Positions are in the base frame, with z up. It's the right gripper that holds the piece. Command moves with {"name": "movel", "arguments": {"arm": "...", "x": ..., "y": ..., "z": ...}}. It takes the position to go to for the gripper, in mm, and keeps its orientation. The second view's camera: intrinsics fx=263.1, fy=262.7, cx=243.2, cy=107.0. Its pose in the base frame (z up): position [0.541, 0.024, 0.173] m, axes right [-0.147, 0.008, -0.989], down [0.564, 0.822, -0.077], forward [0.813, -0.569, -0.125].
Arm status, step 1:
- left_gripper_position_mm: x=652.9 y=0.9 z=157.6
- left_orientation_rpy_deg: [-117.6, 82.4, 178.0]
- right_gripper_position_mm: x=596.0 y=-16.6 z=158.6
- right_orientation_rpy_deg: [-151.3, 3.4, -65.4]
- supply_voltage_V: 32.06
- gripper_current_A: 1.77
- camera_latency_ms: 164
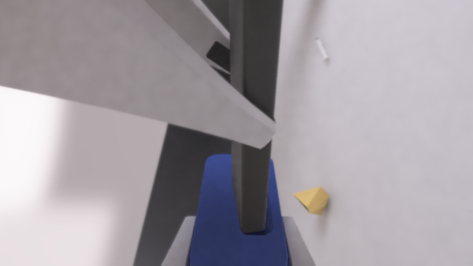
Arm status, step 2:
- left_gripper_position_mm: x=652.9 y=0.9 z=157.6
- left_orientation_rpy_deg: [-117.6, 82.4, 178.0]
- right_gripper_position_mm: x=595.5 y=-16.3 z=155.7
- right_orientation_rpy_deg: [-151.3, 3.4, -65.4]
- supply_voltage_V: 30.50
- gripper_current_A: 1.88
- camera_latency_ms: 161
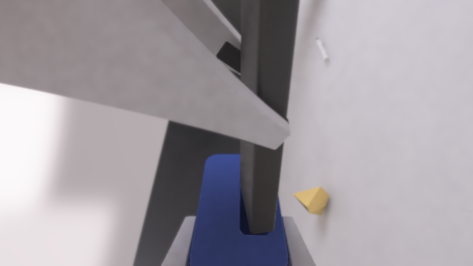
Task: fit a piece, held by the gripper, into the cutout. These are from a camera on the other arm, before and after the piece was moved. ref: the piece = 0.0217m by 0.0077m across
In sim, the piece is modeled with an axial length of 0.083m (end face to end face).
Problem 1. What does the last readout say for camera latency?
161 ms
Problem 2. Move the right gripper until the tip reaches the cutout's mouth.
{"name": "movel", "arguments": {"arm": "right", "x": 604.8, "y": -18.8, "z": 154.5}}
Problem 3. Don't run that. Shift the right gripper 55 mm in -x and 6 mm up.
{"name": "movel", "arguments": {"arm": "right", "x": 540.5, "y": -16.3, "z": 161.7}}
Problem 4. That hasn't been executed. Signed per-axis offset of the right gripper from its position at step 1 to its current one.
x=-0.5 y=0.3 z=-2.9
